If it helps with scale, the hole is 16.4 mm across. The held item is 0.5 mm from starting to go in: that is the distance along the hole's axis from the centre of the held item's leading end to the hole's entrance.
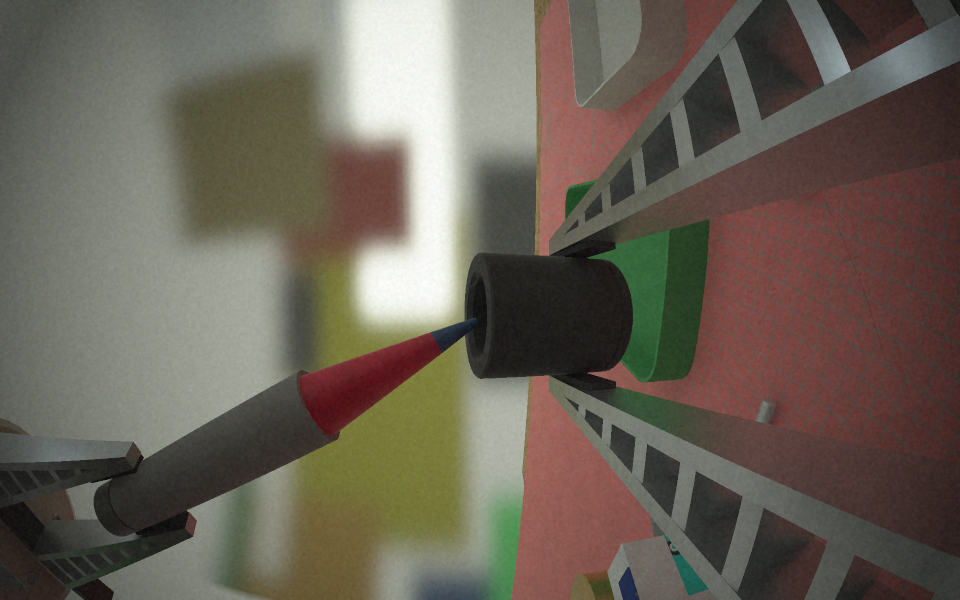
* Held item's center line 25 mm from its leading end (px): (365, 380)
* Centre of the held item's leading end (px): (476, 321)
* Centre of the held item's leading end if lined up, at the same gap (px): (473, 315)
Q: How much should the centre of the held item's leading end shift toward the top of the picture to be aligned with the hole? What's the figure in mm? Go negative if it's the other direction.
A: 1
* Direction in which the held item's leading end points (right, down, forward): [0.87, -0.47, 0.14]
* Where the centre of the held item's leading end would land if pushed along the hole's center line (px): (479, 321)
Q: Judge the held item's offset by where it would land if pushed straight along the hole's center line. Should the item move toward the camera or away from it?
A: away
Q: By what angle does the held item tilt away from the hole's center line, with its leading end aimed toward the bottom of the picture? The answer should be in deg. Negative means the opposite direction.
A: -27.9
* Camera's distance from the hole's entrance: 7.8 cm
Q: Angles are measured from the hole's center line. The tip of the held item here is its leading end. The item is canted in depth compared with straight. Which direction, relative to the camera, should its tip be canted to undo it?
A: Away from the camera
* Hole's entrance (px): (475, 315)
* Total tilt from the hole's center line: 28.3°
